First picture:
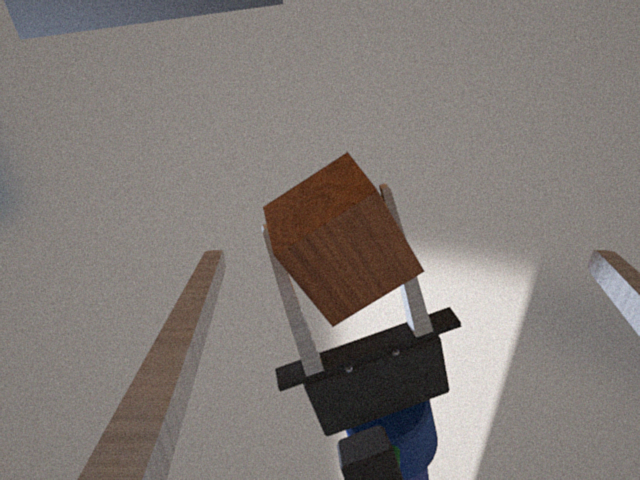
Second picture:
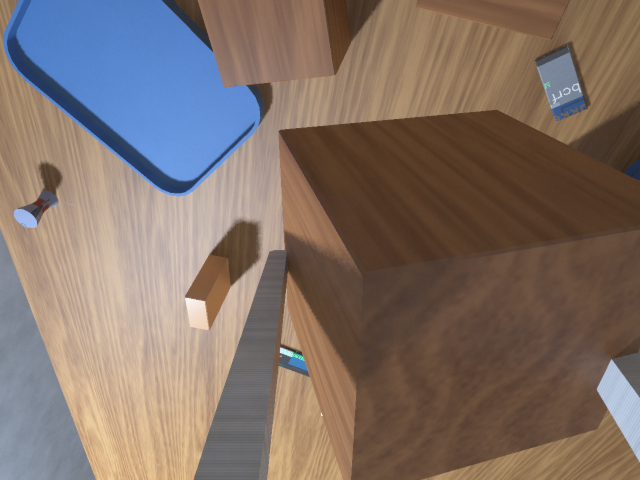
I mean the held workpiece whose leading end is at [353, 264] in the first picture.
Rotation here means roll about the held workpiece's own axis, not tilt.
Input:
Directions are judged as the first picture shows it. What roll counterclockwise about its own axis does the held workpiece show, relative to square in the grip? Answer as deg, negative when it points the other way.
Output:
16

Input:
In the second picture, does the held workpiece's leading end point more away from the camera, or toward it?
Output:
toward

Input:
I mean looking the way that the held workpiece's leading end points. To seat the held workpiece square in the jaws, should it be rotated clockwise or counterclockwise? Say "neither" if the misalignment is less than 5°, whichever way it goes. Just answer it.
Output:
counterclockwise
